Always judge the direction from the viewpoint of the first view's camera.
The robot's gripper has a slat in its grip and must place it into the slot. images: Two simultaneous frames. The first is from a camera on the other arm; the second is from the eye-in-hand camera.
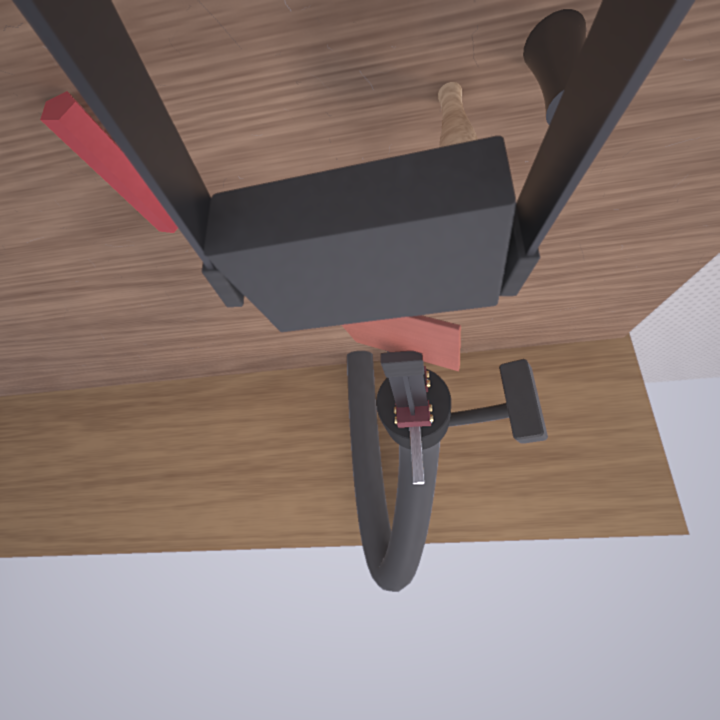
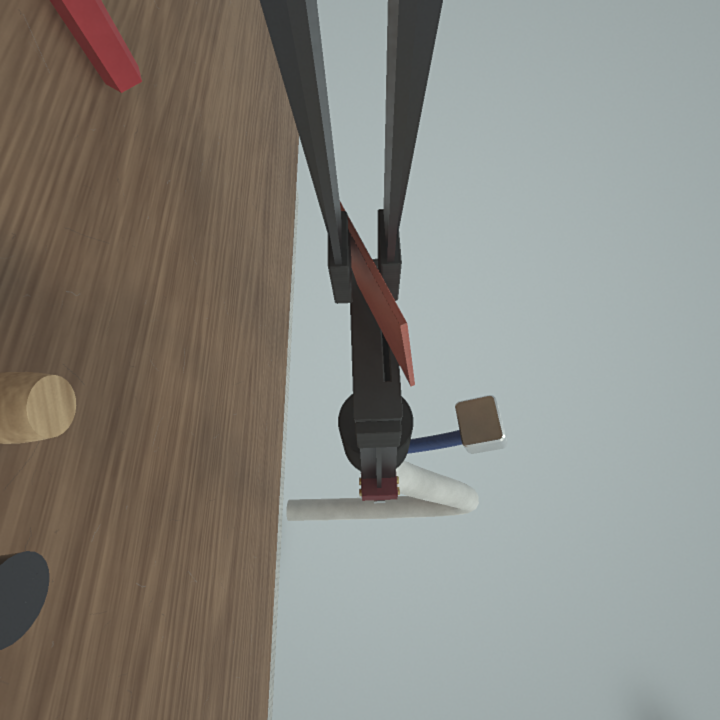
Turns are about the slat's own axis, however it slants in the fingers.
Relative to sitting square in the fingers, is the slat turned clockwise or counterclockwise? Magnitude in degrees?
Clockwise, 22°
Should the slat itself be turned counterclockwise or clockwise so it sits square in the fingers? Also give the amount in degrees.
Counterclockwise, 22°
